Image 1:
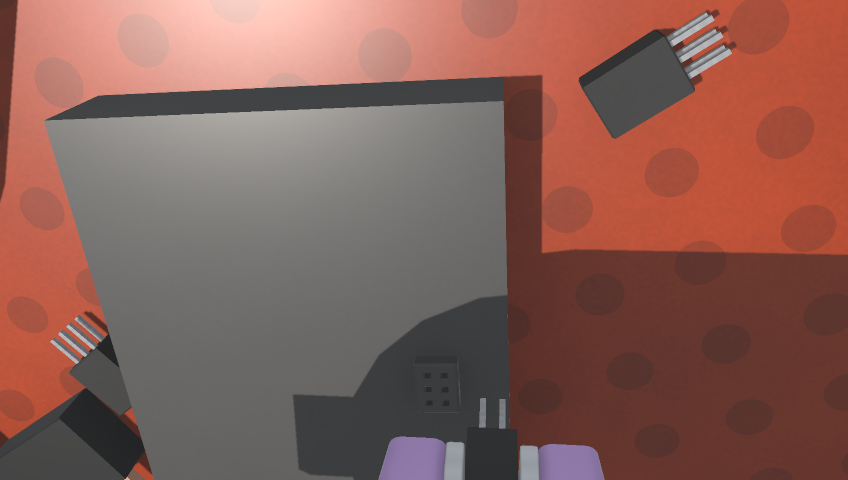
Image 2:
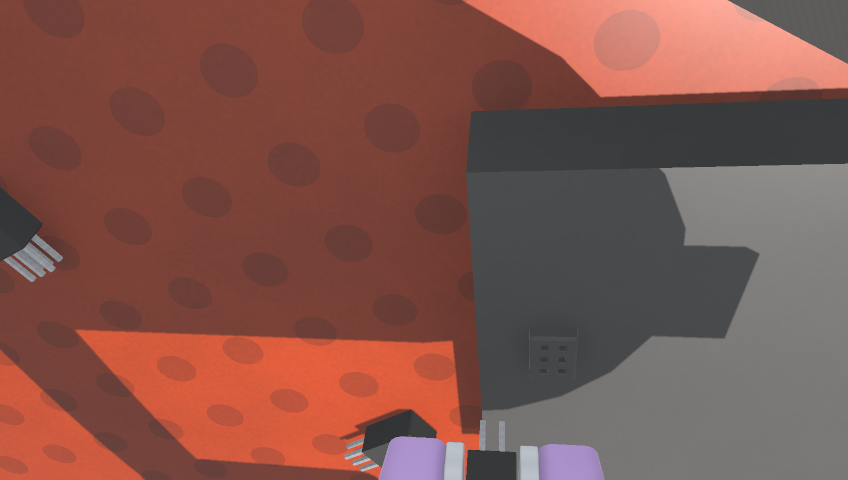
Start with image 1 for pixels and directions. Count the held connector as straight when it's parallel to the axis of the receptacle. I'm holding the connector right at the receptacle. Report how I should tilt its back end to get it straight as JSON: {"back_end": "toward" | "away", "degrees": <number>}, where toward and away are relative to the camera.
{"back_end": "toward", "degrees": 8}
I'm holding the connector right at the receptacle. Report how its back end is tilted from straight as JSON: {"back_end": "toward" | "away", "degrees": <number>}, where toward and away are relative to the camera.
{"back_end": "away", "degrees": 8}
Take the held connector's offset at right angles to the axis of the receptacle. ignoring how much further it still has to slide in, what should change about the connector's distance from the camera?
make it farther
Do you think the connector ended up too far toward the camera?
Yes
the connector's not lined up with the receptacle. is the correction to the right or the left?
to the left
